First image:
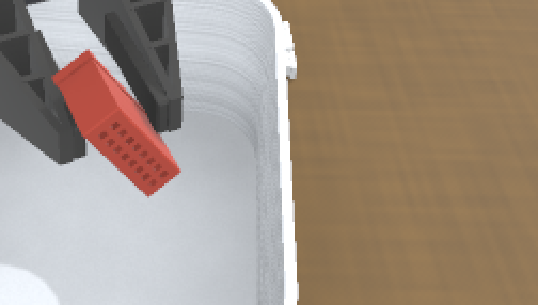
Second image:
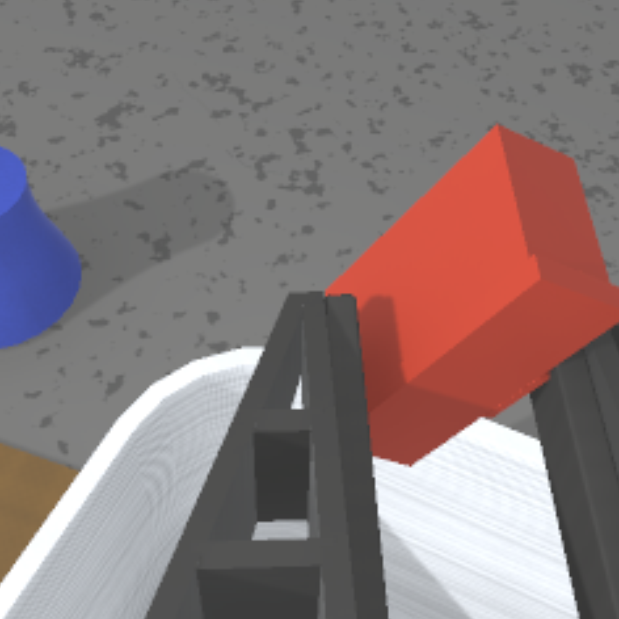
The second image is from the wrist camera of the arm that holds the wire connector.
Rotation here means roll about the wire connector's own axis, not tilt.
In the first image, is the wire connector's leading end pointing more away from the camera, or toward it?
Toward

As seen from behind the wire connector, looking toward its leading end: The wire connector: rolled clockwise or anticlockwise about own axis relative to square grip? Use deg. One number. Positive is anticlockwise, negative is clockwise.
-31.0

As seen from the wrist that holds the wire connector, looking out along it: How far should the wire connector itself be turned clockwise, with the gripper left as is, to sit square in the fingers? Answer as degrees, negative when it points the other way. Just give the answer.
-31.0
